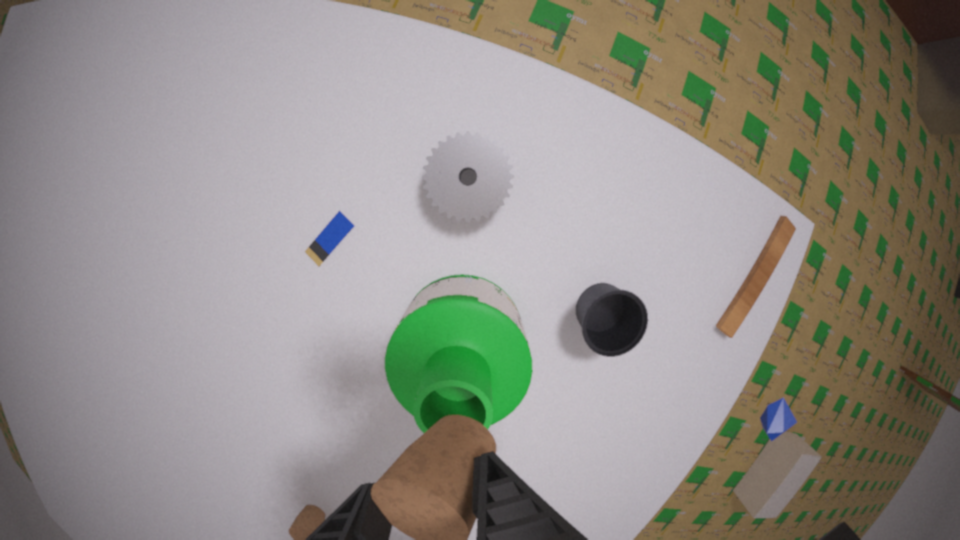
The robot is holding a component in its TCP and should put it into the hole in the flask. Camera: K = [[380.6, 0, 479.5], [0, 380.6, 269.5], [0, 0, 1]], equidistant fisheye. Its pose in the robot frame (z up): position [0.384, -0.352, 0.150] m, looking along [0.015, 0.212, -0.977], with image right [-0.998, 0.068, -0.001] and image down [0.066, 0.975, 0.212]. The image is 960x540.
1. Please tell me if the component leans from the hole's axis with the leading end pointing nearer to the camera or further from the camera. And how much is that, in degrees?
Nearer, 8 degrees
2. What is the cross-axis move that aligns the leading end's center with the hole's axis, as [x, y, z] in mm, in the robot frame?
[6.4, 10.5, 0.0]
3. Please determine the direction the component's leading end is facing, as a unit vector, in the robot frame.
[-0.35, -0.07, -0.93]
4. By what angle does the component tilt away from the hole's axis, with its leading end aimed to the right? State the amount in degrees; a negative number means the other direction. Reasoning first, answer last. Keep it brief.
Leading end at [465, 440]
20 mm back along its center line: [434, 490]
If it were straight, that would be at [462, 489]
The difference has a component of 27.7 px to the left
At about 4.14 px/mm, that's 27.7 / 4.14 = 6.7 mm
Its tail end leans asin(6.7 / 20) = 20° that way, so its leading end points to the right
Answer: 20
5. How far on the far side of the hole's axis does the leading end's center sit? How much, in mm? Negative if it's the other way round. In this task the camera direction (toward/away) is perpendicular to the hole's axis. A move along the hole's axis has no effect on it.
-11.4
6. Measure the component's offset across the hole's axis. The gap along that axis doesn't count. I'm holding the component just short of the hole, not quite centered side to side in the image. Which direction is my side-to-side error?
Rightward.
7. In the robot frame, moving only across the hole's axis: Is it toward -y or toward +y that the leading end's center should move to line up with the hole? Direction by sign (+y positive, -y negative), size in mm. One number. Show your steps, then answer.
Move to the right ≈ -4.6 mm, along [-0.99, 0.16, 0.00]
Move further from the camera ≈ 11.4 mm, along [0.16, 0.99, 0.00]
y: -4.6 × 0.16 + 11.4 × 0.99 = 10.6 mm
Answer: 10.6
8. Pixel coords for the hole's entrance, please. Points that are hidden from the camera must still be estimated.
[452, 414]
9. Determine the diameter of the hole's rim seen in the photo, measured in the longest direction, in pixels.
66 px
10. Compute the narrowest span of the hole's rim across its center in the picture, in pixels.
53 px
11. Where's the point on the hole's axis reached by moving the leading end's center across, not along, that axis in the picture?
[446, 468]
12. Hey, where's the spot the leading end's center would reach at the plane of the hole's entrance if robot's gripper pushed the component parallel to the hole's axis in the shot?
[468, 389]
